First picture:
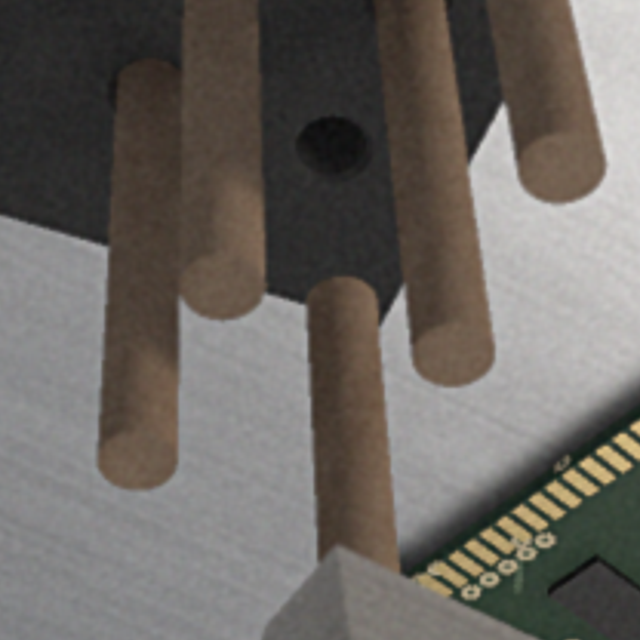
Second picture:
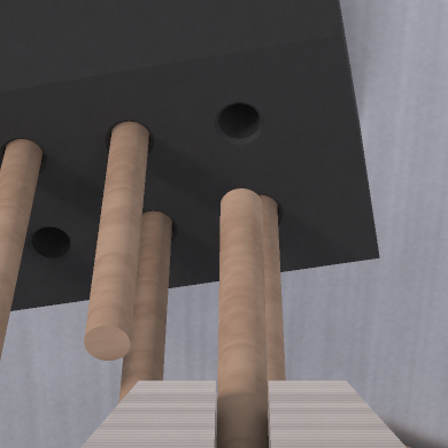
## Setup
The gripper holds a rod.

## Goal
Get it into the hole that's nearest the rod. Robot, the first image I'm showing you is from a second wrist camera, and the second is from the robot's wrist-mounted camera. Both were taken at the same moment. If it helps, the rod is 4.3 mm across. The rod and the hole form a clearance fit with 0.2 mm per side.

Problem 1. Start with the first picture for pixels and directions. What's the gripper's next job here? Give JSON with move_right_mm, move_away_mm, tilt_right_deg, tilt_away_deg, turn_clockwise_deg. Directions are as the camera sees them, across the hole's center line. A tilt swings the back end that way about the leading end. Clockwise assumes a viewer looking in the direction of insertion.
{"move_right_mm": 0.1, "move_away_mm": -0.1, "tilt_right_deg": 0, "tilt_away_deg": 0, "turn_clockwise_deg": 0}
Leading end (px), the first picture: (341, 304)
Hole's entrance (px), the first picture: (331, 149)
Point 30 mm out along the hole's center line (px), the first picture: (353, 464)
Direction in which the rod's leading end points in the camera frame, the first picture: [0.00, -0.60, 0.80]
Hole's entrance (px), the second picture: (239, 123)
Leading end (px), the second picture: (241, 205)
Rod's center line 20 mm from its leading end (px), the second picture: (242, 335)
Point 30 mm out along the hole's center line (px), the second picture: (241, 293)
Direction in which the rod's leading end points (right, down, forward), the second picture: [0.05, -0.55, 0.84]
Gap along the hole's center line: 15.9 mm
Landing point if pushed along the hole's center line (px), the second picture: (240, 123)
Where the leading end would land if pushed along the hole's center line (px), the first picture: (330, 150)
